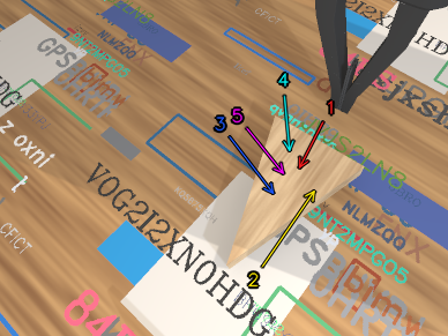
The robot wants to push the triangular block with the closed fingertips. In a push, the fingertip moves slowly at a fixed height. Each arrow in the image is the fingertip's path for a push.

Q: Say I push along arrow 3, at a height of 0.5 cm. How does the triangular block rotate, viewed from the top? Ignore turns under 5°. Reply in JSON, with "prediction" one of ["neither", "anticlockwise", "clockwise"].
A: {"prediction": "anticlockwise"}
